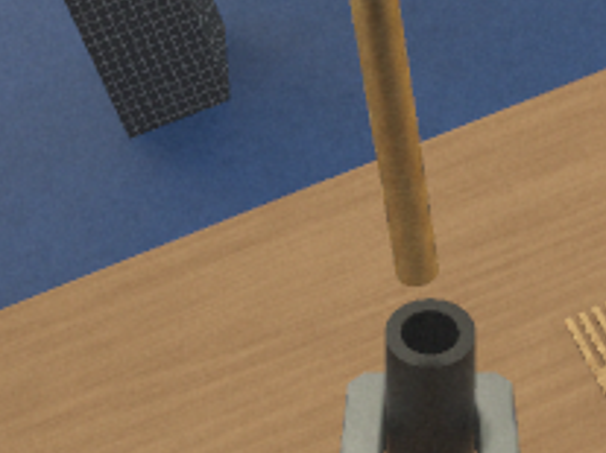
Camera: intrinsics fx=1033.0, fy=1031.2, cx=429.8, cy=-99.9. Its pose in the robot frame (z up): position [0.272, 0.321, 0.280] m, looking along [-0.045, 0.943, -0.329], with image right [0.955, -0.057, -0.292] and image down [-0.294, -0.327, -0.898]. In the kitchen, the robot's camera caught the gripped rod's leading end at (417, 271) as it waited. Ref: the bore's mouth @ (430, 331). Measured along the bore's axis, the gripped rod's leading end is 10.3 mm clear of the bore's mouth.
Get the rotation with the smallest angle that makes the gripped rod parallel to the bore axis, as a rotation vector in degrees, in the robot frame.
[0, 7, 0]
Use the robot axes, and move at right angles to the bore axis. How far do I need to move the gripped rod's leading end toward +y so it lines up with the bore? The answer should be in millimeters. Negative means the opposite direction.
+2.3
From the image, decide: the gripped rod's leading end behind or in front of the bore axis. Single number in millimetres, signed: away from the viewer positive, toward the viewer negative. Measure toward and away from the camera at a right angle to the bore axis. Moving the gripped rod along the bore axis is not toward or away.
-2.4
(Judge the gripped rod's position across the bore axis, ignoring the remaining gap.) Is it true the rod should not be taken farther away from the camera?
No
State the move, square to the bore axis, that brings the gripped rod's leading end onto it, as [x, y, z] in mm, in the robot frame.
[1.4, 2.3, -0.3]
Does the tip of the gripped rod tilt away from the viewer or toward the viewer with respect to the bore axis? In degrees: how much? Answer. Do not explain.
0 deg
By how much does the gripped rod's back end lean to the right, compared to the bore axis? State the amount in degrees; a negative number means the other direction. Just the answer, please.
-7
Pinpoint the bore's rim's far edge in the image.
(430, 310)
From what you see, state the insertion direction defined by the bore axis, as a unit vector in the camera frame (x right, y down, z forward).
[0.00, 0.93, 0.36]
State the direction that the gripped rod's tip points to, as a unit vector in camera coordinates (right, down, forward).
[0.12, 0.92, 0.36]
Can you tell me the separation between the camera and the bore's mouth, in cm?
12.2 cm
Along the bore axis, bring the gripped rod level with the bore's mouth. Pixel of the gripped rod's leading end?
(418, 348)
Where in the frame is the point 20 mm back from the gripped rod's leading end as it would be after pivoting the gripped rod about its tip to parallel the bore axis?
(416, 104)
